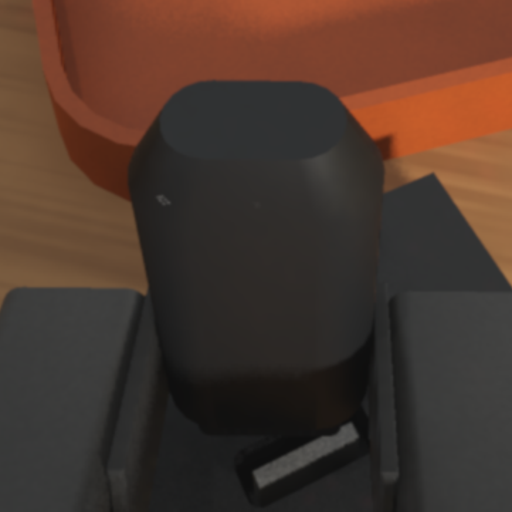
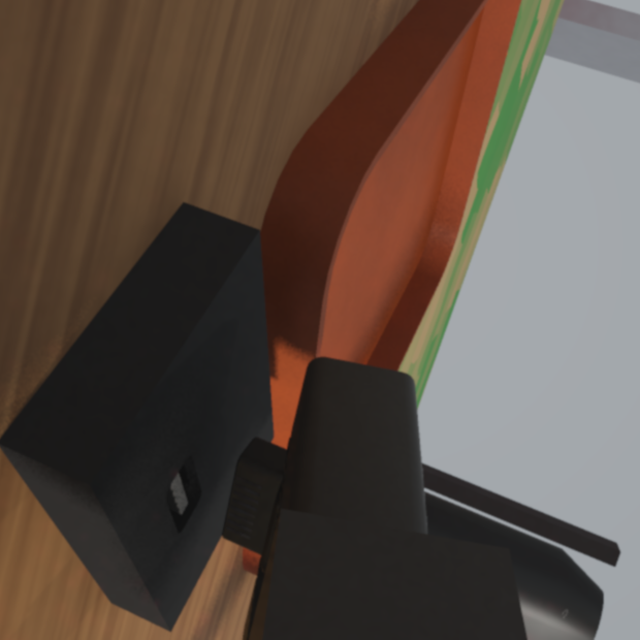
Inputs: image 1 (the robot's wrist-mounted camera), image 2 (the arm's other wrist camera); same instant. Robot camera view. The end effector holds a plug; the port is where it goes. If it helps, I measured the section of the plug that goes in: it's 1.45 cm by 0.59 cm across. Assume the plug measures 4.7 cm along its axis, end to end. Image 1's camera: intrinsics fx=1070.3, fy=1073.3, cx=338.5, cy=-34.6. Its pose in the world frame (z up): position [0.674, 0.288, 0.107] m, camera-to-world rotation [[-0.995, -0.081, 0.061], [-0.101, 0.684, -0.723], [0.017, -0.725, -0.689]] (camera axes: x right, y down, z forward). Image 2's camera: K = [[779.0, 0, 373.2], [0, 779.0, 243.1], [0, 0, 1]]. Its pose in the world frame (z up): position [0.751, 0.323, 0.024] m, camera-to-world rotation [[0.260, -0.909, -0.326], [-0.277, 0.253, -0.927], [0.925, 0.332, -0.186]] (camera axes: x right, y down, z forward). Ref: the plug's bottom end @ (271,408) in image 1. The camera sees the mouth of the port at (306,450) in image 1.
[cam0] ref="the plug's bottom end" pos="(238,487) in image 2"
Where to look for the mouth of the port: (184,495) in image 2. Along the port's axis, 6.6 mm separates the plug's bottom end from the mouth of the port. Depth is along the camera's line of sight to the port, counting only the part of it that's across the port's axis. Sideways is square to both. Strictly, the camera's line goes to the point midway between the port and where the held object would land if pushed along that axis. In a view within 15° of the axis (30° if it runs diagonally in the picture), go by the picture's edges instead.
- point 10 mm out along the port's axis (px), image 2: (251,525)
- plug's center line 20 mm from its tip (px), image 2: (378,548)

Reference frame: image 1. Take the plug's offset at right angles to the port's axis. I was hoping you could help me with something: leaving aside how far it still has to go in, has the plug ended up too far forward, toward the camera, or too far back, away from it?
back
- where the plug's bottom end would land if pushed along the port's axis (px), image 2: (194,467)

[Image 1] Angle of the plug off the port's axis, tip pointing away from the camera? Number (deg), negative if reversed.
0
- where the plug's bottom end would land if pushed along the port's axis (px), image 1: (272,435)

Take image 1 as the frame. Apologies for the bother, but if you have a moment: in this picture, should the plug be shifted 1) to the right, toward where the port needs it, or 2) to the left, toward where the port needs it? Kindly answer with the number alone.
1

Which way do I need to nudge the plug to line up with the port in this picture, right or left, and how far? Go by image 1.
Right, 3.5 mm
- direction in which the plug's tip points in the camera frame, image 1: [-0.02, 0.72, 0.69]
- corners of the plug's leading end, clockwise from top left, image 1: (202,379), (342,380), (342,437), (197,436)
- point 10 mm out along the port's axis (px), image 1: (306,408)

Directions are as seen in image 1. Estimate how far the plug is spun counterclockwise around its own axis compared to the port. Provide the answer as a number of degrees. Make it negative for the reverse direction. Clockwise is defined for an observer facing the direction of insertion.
-27
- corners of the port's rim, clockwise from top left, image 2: (190,451), (202,495), (179,536), (164,495)
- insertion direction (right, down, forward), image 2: [-0.92, -0.33, 0.19]
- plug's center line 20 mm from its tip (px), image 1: (265,308)
